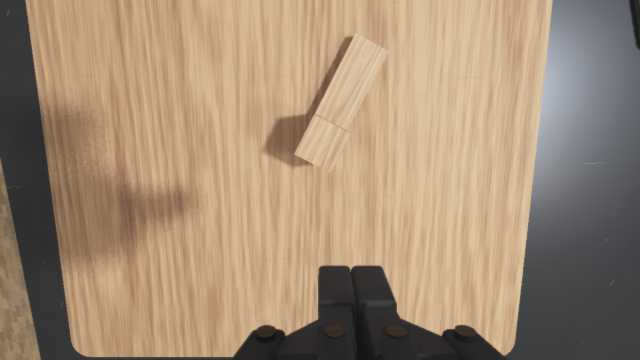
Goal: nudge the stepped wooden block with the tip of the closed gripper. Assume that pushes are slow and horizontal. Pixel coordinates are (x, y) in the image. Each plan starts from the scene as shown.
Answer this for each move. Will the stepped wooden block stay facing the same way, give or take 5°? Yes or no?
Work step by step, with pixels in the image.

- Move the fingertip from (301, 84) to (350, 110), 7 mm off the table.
Center of mass: (332, 119)
Looking along the push, its line passes 14 mm left of the center of mass.
Pushing on the left turns it clockwise.
Answer: No

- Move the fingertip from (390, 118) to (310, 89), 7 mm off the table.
Center of mass: (332, 119)
Looking along the push, its line passes 18 mm right of the center of mass.
Pushing on the right turns it counterclockwise.
Answer: No
